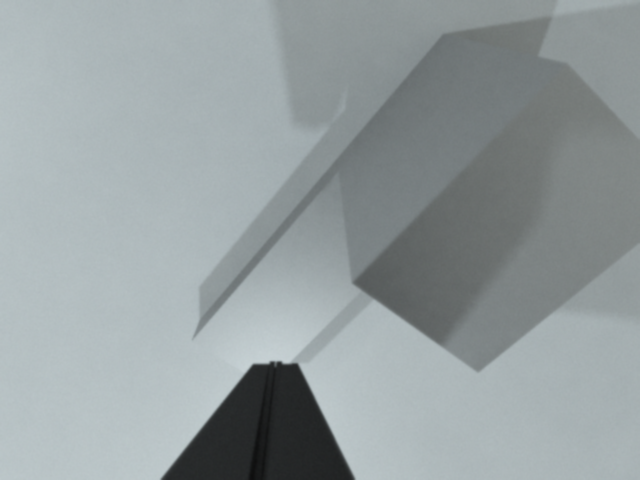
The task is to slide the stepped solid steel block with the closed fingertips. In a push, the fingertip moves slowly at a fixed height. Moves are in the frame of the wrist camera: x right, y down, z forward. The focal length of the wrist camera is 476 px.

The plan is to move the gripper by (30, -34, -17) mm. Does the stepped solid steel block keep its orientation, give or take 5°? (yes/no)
yes
